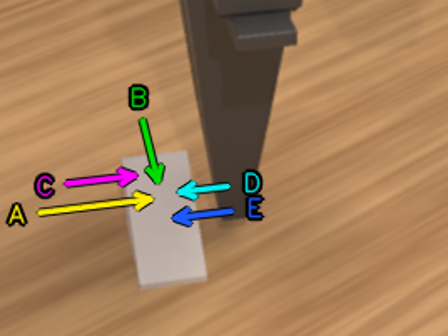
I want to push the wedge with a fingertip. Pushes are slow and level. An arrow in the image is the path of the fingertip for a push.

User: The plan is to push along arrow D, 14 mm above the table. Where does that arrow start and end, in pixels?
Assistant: From (227, 186) to (180, 192)

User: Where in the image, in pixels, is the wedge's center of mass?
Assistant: (161, 218)

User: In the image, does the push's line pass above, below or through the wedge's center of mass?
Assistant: Above it

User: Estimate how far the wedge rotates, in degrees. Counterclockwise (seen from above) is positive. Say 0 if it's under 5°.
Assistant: 17
